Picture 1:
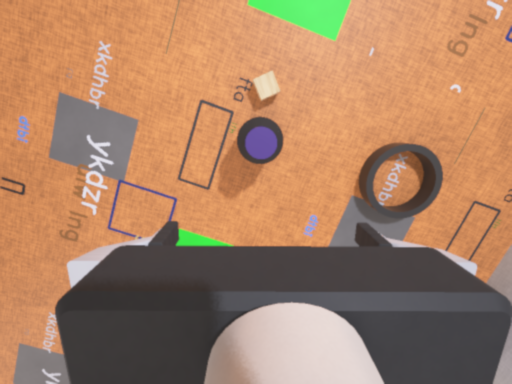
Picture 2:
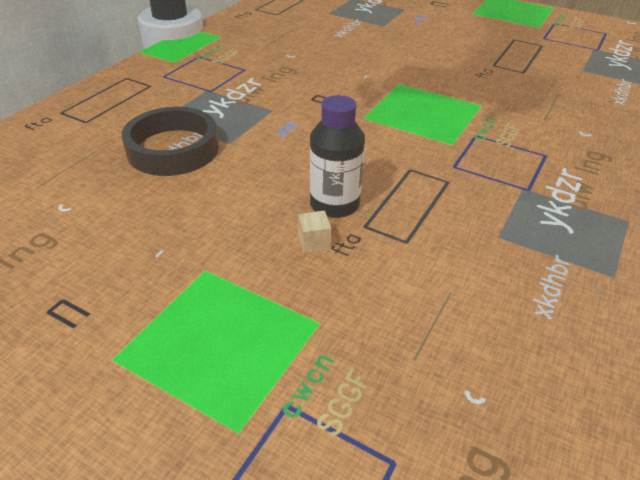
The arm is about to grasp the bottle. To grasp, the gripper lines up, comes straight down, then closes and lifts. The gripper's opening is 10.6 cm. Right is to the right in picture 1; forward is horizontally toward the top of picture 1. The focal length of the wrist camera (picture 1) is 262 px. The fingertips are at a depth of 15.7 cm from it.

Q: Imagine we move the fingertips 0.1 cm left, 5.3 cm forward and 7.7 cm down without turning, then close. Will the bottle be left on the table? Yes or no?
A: Yes

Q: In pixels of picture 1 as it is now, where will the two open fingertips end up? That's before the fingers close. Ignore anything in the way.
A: [198, 135] and [325, 136]
